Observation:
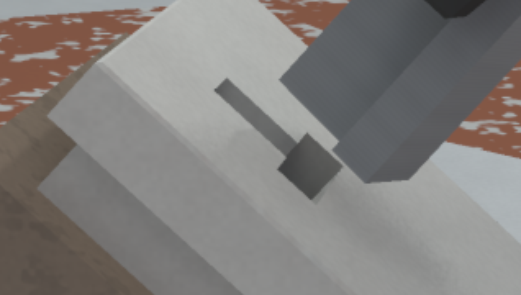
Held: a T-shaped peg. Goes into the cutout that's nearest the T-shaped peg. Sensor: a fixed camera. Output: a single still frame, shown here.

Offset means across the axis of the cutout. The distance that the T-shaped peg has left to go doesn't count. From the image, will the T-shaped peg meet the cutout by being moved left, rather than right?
Yes

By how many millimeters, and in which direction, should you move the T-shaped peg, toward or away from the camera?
3.2 mm away from the camera

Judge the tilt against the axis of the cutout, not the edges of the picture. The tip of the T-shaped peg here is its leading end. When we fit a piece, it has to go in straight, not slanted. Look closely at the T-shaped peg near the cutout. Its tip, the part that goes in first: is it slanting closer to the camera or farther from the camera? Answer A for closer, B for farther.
A

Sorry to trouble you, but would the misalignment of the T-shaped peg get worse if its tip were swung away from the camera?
No
